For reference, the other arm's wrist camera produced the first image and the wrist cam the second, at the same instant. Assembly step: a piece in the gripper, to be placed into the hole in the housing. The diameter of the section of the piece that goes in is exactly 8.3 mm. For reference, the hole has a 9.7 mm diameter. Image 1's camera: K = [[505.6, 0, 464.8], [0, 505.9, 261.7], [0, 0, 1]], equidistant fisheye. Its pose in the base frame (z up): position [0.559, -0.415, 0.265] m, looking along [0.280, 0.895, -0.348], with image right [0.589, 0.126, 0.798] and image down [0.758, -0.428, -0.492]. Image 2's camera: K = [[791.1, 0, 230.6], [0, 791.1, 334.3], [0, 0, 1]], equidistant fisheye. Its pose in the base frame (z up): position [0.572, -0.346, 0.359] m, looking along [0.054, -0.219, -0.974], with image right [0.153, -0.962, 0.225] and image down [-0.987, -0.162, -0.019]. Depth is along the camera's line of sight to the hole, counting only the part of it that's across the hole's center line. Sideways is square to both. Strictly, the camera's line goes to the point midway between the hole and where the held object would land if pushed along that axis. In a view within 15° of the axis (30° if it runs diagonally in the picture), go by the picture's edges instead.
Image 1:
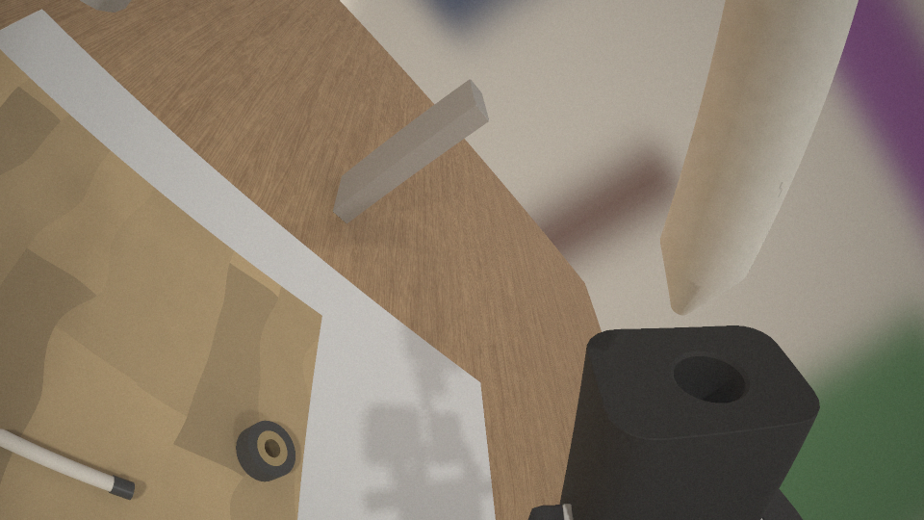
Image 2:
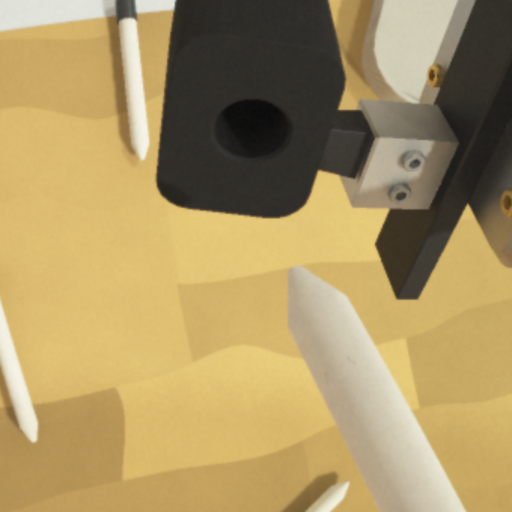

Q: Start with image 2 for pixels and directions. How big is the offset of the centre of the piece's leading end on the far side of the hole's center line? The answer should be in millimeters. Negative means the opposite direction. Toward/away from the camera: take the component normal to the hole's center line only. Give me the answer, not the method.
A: 11.6
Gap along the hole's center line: 14.4 mm
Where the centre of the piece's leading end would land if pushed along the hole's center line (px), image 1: (652, 420)
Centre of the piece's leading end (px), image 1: (680, 306)
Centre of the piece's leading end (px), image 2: (294, 270)
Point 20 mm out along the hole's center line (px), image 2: (256, 239)
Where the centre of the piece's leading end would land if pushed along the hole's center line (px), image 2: (288, 195)
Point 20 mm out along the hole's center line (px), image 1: (749, 226)
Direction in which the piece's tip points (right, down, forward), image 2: [-0.35, -0.77, 0.53]
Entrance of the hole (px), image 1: (710, 375)

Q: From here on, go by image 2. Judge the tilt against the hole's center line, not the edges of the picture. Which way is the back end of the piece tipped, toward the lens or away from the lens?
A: Away from the lens

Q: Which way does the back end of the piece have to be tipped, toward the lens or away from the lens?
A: Toward the lens
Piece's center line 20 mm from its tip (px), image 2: (363, 397)
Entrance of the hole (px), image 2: (251, 131)

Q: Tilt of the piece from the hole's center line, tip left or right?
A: Left
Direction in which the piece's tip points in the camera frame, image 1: [0.01, 0.70, 0.72]
